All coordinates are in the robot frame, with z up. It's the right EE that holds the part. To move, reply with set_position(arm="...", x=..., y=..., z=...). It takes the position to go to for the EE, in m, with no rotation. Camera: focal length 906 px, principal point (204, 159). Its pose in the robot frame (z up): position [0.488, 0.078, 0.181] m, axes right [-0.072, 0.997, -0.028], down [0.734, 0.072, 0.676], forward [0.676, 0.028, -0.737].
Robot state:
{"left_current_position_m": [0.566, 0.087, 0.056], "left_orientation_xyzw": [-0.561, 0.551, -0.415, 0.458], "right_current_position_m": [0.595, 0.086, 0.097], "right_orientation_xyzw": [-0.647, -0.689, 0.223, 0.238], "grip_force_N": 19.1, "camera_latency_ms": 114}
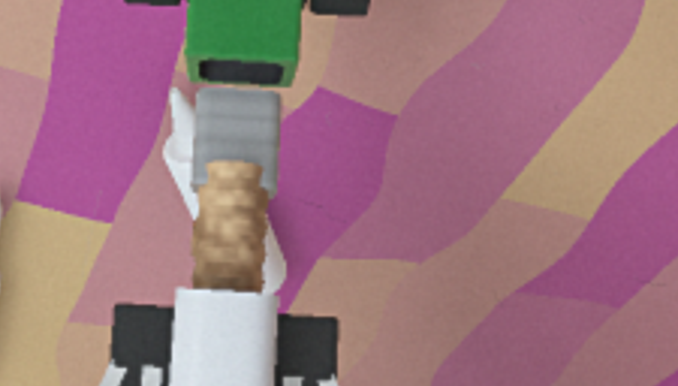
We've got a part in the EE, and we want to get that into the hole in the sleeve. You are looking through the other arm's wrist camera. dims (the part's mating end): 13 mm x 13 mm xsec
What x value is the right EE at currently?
0.595 m
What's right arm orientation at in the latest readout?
[-0.647, -0.689, 0.223, 0.238]
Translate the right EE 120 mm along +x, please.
set_position(arm="right", x=0.715, y=0.086, z=0.097)
